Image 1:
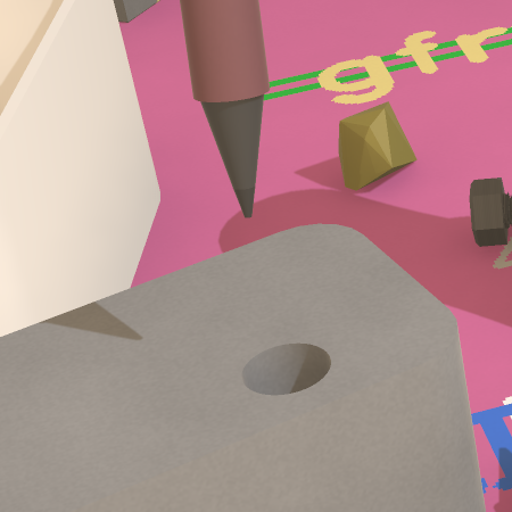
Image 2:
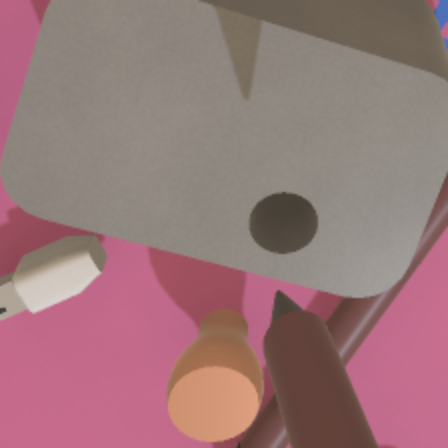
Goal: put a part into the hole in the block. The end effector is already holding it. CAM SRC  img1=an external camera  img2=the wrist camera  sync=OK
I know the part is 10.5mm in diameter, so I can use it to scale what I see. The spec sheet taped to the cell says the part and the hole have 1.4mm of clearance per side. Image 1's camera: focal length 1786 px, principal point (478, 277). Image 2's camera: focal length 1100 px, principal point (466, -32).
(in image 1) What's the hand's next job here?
Swing the part's tail end 4° left and 12° towards the camera, pivoting on its leading end. Then push it straight in.
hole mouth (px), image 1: (286, 368)
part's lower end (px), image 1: (248, 216)
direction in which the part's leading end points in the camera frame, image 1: [0.09, 0.94, 0.32]
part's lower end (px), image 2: (278, 293)
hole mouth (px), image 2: (283, 223)
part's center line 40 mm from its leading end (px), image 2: (324, 420)
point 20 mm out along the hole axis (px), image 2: (280, 280)
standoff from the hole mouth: 25.5 mm
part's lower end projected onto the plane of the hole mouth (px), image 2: (283, 218)
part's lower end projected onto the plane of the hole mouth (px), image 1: (280, 366)

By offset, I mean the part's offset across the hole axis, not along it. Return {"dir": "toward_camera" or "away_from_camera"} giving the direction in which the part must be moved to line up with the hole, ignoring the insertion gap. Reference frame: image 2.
{"dir": "away_from_camera"}

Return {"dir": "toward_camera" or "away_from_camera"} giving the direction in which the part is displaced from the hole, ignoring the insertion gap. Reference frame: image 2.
{"dir": "toward_camera"}

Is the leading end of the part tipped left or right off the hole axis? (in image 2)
left

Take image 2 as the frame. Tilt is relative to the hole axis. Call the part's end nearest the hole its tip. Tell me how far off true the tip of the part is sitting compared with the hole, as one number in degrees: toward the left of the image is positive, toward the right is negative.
10°
